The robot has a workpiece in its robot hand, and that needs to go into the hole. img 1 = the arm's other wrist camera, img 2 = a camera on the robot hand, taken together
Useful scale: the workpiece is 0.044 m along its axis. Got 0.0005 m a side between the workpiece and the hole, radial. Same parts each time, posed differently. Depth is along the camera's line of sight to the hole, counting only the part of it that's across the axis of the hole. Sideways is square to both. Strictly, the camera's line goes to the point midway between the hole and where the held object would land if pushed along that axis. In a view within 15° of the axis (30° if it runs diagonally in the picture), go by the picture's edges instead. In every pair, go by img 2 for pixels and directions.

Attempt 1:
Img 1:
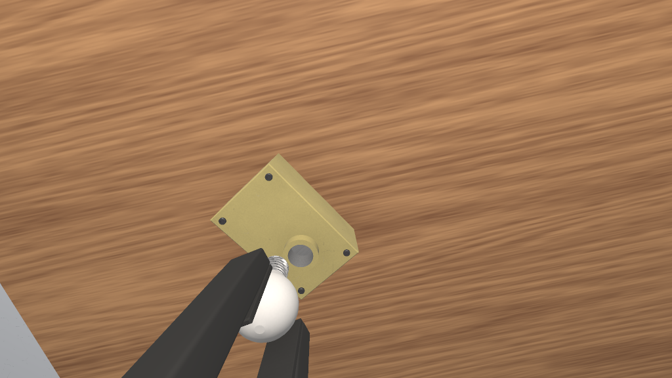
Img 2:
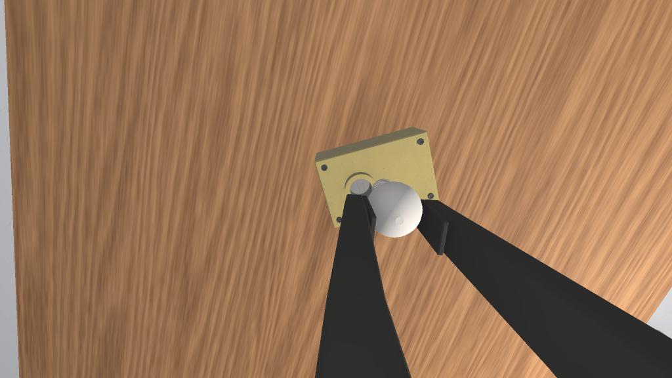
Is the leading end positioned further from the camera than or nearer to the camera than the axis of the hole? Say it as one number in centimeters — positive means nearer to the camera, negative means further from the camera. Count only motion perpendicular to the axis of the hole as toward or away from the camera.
+0.14
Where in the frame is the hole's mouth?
[361, 189]

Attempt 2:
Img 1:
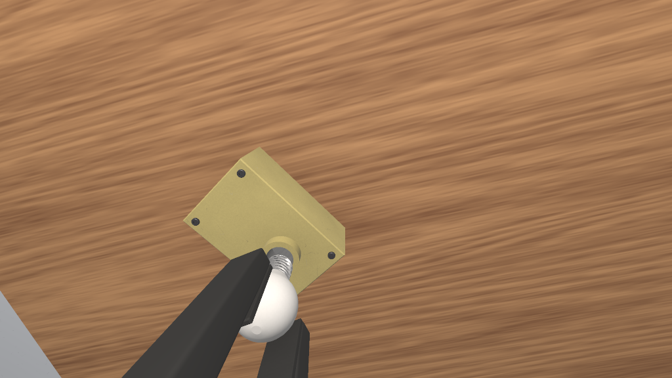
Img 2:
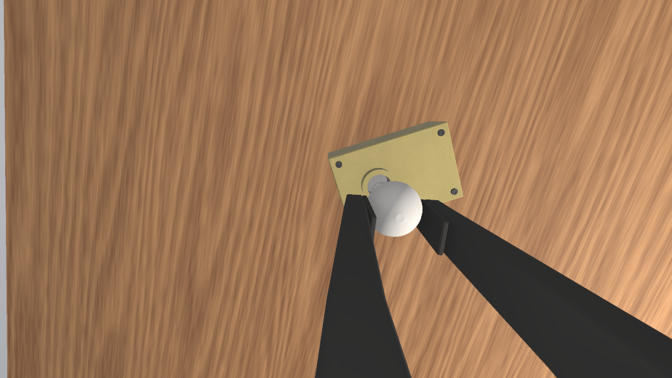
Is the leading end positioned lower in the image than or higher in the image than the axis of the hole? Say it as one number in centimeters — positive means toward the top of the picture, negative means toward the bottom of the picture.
-0.20
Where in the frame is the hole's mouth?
[379, 186]

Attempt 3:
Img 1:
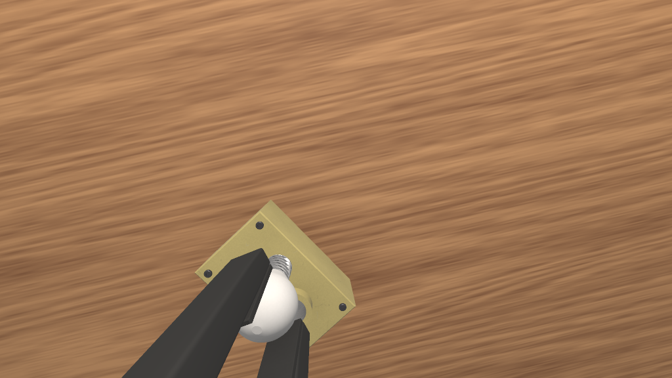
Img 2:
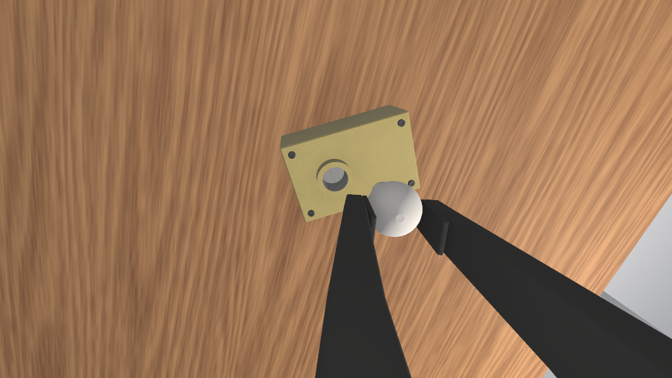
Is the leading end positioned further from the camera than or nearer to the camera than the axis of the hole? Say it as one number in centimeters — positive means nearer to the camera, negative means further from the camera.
-2.10
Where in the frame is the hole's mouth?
[335, 179]

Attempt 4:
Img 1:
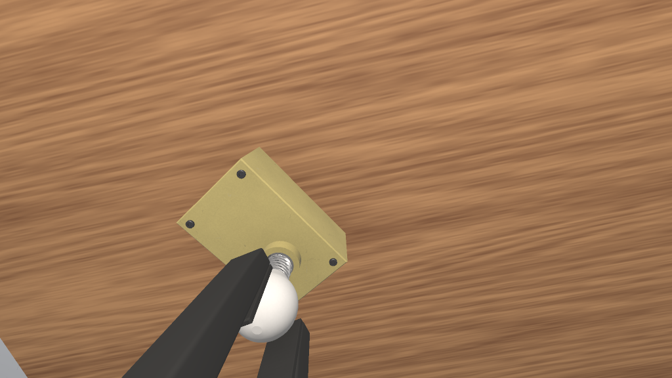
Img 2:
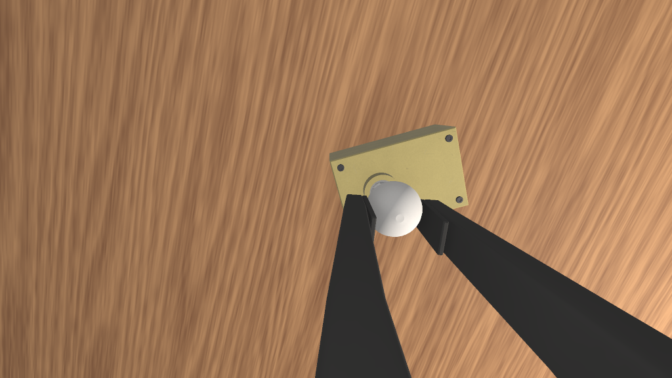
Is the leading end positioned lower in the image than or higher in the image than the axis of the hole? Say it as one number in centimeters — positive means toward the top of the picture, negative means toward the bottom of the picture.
0.00
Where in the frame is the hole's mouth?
[382, 192]
